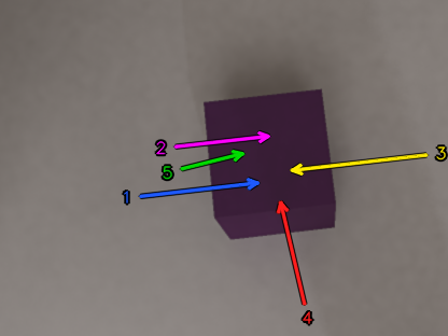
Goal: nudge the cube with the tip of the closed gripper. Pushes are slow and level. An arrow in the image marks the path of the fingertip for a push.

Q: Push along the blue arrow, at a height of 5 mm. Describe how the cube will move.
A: It slides along with almost no turn.
